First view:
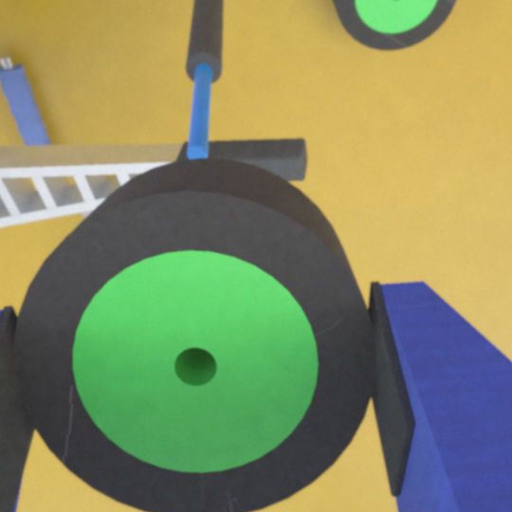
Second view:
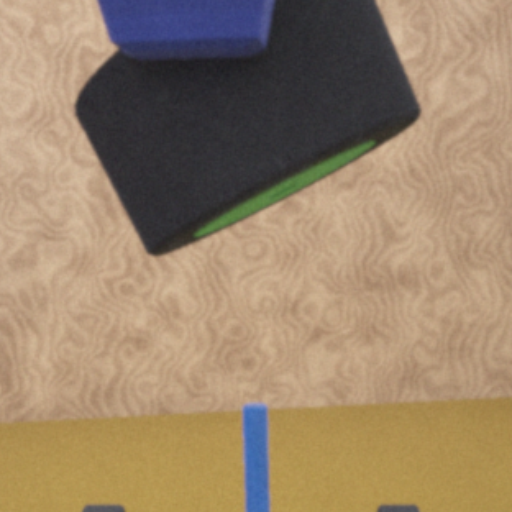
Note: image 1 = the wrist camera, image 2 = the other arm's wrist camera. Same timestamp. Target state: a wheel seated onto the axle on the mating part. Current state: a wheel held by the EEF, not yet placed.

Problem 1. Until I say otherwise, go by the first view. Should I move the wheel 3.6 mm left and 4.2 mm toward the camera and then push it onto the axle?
No. Swing the wheel's tail end 4.6 deg right and 24.8 deg away from the camera, pivoting on its leading end. Then make that move, and push it straight on.
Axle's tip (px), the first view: (197, 155)
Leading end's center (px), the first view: (210, 295)
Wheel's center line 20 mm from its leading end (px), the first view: (197, 359)
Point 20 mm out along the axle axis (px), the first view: (192, 224)
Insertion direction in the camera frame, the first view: [-0.05, -0.62, 0.78]
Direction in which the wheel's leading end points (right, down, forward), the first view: [0.00, -0.23, 0.97]
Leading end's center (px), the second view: (283, 191)
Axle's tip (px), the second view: (254, 404)
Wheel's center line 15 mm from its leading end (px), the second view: (237, 92)
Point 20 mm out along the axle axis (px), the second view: (251, 273)
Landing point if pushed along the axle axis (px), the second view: (286, 400)
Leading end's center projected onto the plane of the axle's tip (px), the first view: (214, 173)
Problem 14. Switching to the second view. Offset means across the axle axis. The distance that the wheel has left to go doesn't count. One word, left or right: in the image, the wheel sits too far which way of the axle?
right
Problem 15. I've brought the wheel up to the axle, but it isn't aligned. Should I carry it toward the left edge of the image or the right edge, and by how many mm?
The left edge, 5.0 mm
